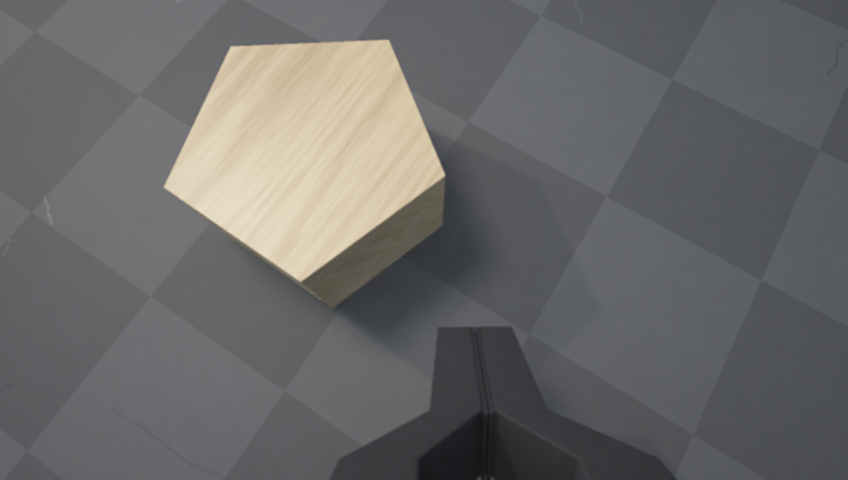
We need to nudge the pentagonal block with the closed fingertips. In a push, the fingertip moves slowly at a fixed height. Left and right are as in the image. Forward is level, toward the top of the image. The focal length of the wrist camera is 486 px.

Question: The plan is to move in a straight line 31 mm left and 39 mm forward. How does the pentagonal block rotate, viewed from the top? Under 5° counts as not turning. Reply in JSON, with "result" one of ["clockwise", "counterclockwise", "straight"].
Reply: {"result": "straight"}

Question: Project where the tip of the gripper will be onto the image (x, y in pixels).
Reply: [352, 202]

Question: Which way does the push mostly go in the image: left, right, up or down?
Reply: up

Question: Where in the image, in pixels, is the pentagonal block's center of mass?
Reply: [322, 172]
